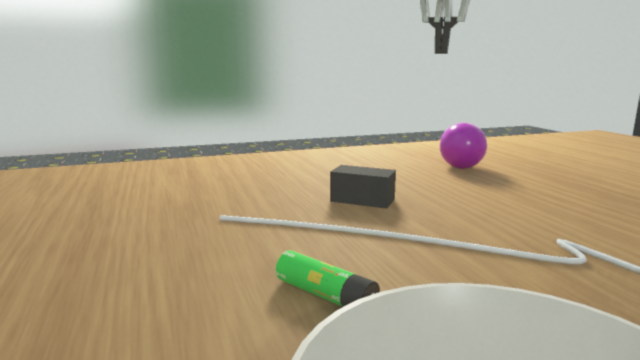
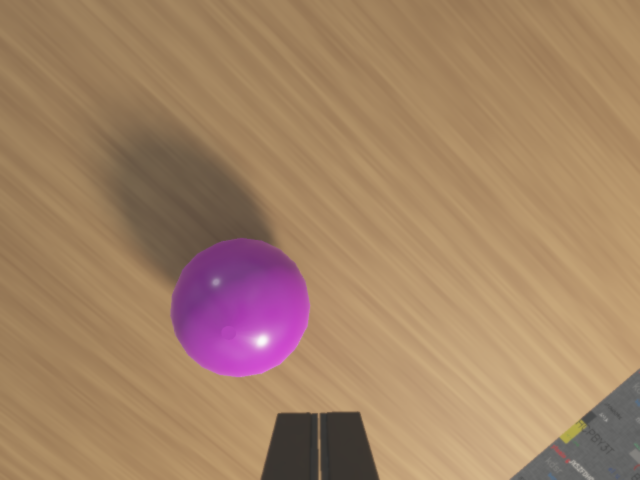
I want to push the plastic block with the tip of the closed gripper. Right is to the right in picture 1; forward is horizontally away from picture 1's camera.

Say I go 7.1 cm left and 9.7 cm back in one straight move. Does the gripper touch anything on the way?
No
